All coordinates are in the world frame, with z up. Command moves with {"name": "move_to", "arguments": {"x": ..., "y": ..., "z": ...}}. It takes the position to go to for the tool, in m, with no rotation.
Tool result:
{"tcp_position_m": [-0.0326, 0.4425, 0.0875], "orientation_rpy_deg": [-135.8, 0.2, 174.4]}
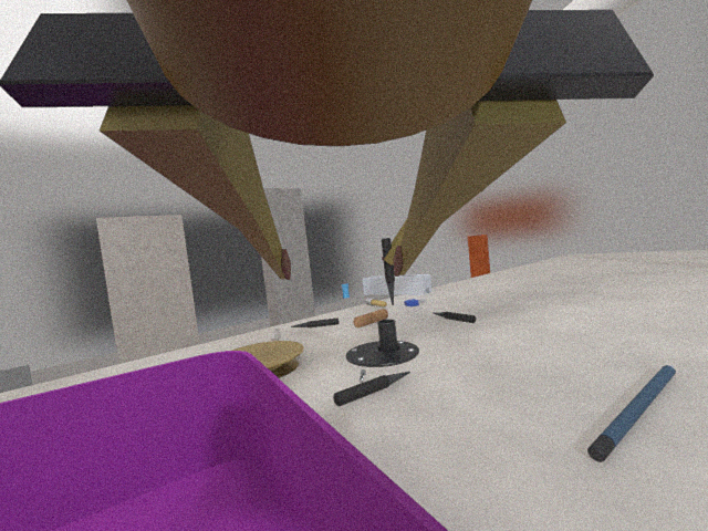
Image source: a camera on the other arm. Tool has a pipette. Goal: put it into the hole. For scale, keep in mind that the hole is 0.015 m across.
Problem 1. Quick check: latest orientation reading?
[-135.8, 0.2, 174.4]

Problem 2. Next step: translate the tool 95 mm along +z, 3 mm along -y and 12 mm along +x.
{"name": "move_to", "arguments": {"x": -0.0206, "y": 0.4395, "z": 0.1825}}
